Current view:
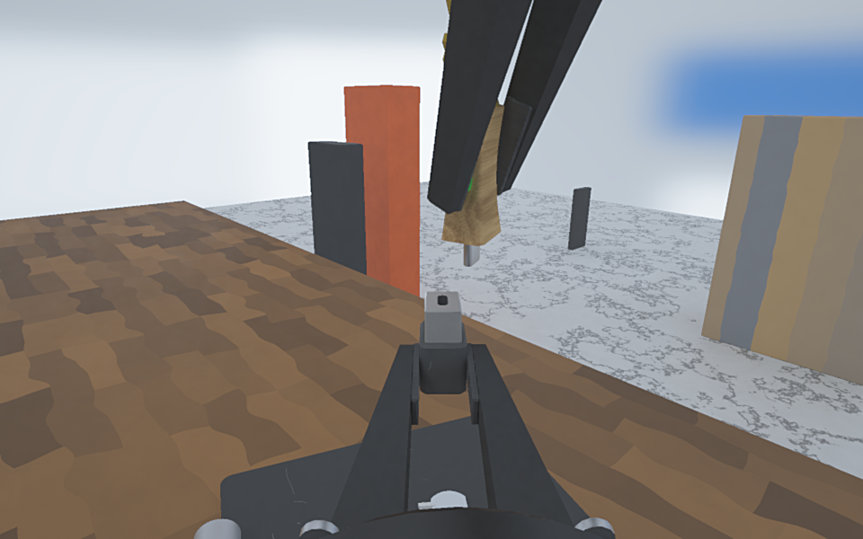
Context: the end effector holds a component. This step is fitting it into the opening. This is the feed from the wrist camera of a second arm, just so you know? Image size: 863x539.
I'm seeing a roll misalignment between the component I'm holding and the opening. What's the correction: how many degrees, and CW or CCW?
29° CCW

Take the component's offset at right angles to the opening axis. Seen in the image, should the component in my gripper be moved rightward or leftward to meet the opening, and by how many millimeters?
Leftward, 8 mm

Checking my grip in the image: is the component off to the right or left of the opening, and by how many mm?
Right, 8 mm

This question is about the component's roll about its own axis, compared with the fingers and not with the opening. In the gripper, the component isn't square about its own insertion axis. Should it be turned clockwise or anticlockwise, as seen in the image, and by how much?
clockwise, 11°

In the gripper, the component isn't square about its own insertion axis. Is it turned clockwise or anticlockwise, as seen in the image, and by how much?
anticlockwise, 11°

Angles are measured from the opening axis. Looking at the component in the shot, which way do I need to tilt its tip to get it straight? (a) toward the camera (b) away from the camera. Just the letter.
a

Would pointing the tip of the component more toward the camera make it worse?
No

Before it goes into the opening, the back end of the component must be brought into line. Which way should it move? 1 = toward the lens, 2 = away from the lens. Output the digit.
2

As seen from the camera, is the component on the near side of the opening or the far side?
far
